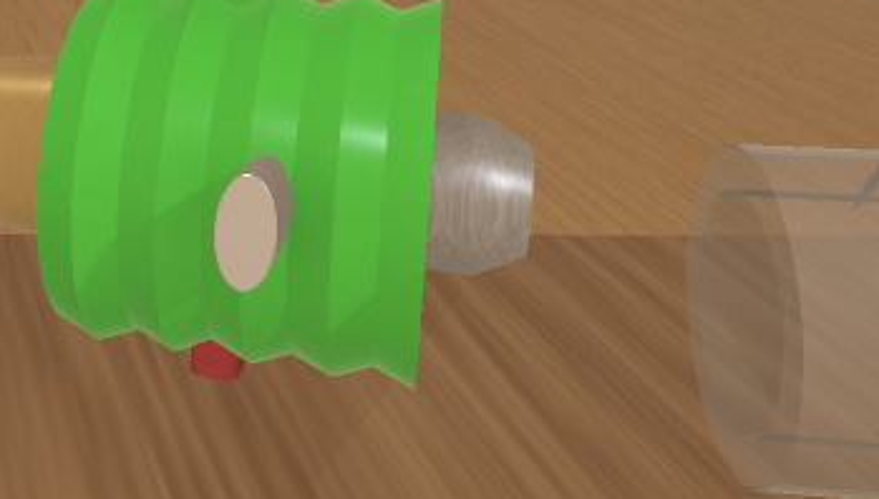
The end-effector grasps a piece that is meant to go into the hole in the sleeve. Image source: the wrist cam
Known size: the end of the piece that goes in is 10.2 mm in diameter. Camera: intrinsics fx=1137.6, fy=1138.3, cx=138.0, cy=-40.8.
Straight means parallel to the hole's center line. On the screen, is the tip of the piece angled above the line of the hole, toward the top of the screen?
No
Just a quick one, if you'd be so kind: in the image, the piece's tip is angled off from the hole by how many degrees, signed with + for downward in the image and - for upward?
+4.1°
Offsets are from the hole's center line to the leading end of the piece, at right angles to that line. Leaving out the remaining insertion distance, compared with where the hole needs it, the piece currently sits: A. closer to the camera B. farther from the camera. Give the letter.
B
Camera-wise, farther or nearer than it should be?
Farther
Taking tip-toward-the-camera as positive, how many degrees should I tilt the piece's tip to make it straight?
-4.1 degrees
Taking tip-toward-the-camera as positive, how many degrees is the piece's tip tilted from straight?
4.1 degrees
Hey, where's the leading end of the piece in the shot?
(527, 200)
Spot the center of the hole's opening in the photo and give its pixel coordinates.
(736, 310)
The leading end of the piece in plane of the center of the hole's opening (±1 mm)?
no
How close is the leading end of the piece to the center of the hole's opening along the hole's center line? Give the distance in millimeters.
5.3 mm
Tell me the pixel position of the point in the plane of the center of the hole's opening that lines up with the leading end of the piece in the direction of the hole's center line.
(614, 204)
